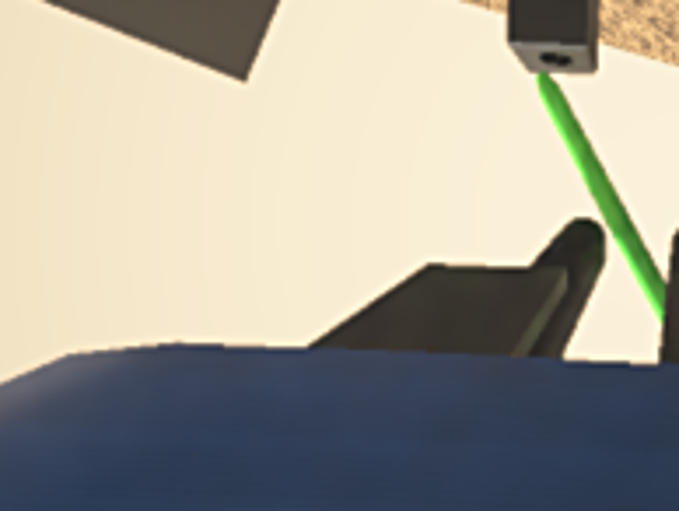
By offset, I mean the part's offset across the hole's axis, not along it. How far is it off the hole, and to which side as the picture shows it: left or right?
2.7 mm to the left
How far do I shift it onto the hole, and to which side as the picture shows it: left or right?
2.7 mm to the right
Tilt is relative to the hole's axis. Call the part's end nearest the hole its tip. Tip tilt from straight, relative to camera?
21° away from the camera.
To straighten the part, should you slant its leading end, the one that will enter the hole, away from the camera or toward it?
toward
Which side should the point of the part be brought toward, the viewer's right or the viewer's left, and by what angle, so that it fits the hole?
The viewer's right, 27°
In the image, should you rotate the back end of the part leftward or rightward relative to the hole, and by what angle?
Leftward, 27°
